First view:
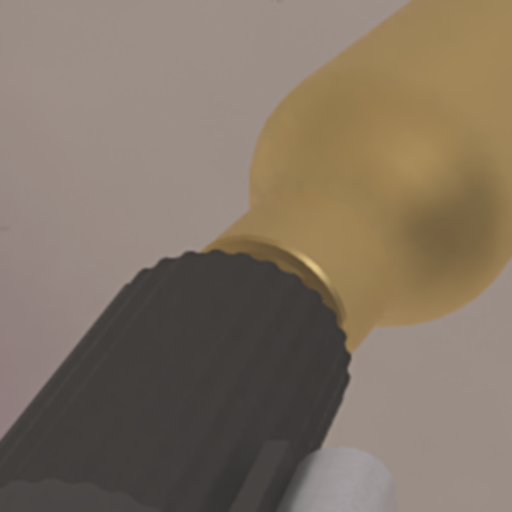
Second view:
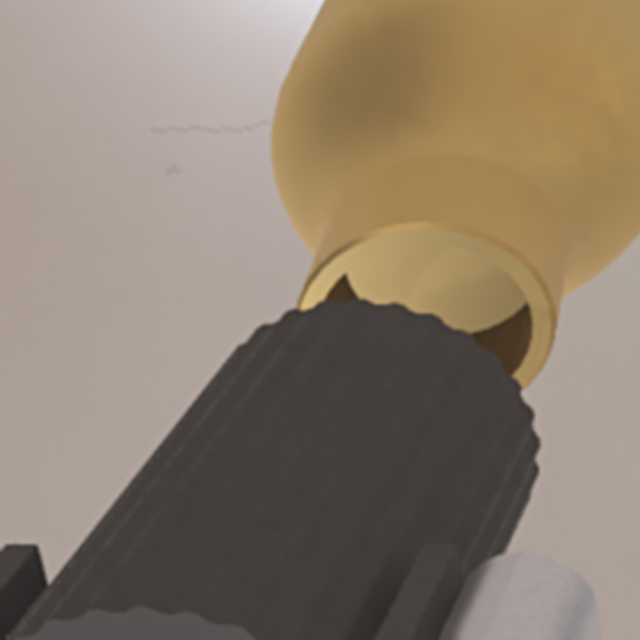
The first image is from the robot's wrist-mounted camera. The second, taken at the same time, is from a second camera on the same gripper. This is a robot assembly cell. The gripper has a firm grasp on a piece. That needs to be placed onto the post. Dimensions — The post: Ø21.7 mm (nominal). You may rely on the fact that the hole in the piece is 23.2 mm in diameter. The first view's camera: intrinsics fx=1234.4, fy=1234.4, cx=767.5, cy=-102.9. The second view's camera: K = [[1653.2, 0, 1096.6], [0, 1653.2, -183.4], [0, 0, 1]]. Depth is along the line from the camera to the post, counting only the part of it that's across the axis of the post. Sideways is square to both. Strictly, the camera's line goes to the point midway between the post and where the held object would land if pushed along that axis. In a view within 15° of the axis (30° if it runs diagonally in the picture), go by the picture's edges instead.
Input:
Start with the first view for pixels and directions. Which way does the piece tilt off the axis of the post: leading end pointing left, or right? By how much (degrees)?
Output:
10° left
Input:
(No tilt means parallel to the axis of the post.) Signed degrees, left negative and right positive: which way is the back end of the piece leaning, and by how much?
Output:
+10°
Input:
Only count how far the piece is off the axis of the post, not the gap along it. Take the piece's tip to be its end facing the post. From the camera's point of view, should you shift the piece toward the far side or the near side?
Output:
The far side
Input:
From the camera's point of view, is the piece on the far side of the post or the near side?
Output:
The near side
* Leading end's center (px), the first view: [229, 353]
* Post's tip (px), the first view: [263, 318]
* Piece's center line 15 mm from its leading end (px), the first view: [166, 455]
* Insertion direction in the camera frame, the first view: [0.19, -0.27, 0.94]
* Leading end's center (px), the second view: [377, 437]
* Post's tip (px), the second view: [426, 329]
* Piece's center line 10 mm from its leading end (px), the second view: [323, 525]
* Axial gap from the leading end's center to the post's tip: 10.0 mm
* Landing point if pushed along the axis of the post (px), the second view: [400, 357]
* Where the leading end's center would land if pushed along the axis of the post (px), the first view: [280, 301]
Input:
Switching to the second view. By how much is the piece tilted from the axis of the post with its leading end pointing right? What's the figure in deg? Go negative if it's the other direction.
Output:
+11
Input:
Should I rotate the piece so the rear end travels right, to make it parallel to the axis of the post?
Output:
Yes
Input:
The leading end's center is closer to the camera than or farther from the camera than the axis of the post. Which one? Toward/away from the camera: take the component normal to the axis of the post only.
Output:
Farther
